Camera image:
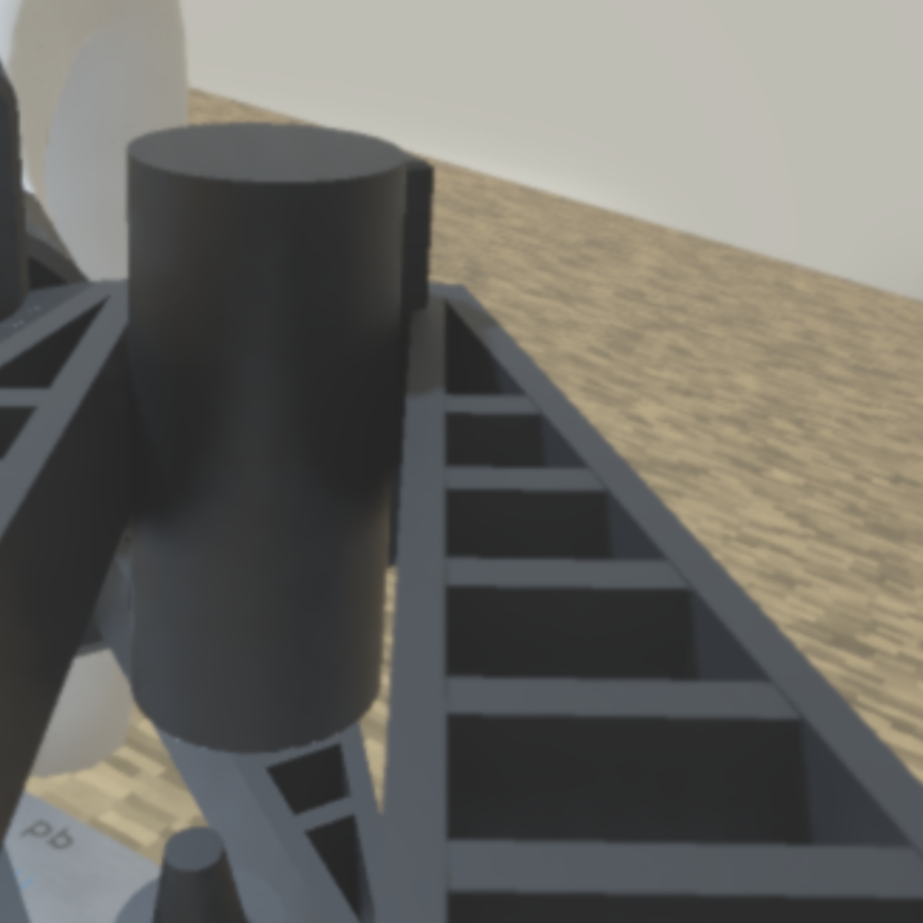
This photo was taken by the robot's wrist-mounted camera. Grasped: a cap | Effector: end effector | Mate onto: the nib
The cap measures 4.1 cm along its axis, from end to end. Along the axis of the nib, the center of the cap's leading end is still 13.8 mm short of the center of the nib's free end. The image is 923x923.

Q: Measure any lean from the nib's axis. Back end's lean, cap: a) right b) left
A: a
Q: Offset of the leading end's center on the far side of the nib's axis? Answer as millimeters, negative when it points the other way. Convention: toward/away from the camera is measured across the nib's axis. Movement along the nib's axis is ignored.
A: 1.7
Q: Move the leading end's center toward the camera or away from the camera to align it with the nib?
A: Toward
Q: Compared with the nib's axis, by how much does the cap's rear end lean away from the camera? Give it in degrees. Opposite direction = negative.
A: 4.7
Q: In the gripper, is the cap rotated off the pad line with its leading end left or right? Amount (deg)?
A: Left, 2.2°
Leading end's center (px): [257, 679]
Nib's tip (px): [193, 847]
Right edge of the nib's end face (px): [223, 844]
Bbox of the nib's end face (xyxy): [163, 826, 223, 870]
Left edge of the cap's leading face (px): [130, 685]
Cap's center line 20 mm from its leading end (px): [262, 434]
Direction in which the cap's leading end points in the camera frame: [-0.05, 0.96, 0.27]
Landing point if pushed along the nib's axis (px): [263, 823]
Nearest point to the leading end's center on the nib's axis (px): [184, 701]
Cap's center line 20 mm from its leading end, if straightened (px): [248, 445]
